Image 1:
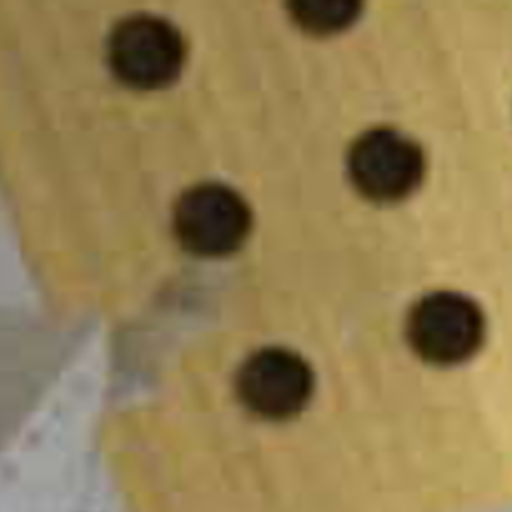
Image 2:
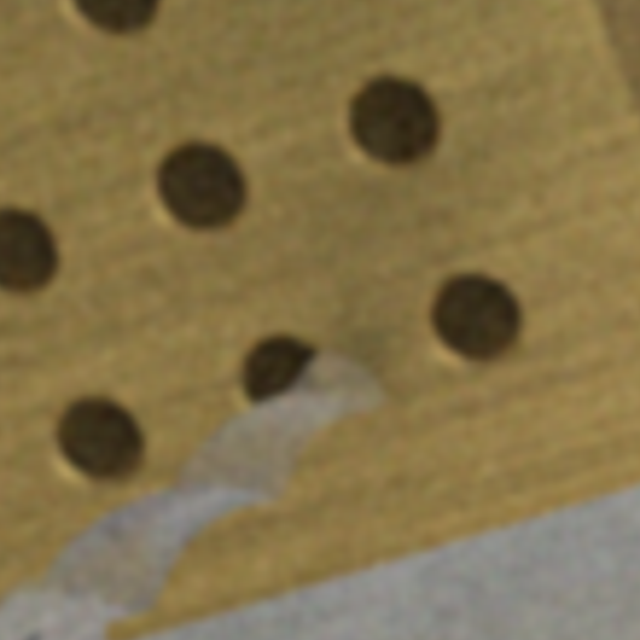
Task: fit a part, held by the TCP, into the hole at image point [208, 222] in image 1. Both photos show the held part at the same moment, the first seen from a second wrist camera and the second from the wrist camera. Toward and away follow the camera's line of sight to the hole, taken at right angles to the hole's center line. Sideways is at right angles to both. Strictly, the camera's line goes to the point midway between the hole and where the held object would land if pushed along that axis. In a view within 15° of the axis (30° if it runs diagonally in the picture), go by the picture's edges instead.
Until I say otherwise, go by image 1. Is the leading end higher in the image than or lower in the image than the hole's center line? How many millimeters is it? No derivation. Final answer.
lower, 4.5 mm
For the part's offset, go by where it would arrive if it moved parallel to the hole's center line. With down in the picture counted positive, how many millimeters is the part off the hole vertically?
4.5 mm
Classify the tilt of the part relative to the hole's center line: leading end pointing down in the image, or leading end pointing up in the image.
down
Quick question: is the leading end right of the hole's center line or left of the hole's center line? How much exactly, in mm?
right, 0.2 mm
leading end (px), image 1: (213, 285)
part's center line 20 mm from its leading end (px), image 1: (120, 376)
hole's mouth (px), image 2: (281, 382)
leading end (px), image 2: (350, 381)
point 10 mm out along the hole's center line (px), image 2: (211, 450)
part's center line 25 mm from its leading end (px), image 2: (117, 569)
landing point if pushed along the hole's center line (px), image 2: (353, 378)
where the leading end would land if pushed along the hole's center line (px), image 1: (214, 283)
